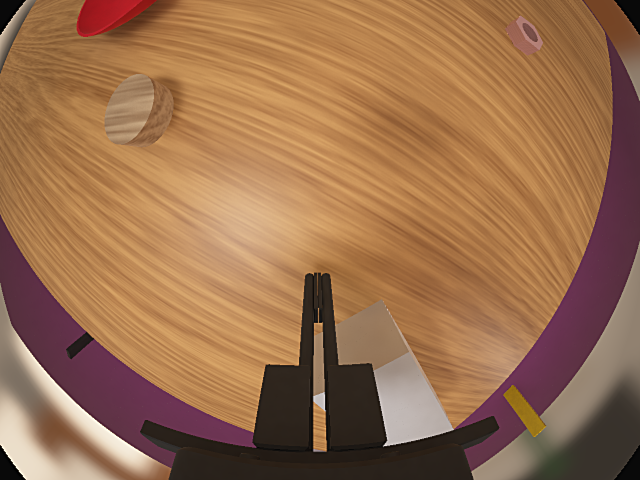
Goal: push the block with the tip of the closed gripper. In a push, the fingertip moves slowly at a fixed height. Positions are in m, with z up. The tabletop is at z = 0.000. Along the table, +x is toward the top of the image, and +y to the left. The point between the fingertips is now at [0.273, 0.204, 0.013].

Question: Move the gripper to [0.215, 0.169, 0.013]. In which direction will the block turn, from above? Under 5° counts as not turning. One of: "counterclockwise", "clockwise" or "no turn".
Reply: no turn

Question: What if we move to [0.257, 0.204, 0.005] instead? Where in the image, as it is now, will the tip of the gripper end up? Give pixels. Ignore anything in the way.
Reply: [317, 296]
